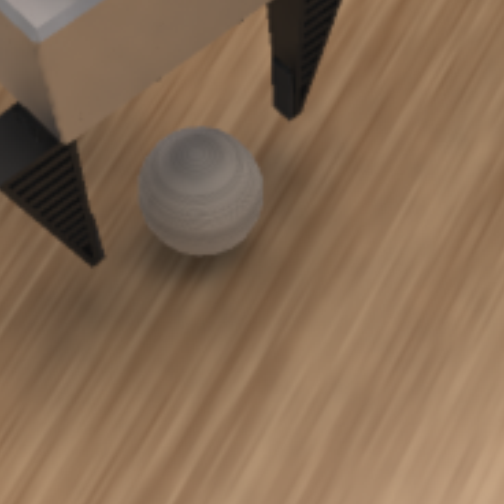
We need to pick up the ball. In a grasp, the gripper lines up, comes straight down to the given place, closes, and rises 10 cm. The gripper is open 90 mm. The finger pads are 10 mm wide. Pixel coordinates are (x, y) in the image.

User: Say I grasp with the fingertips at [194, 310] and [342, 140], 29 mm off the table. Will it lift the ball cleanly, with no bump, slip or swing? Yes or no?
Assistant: No
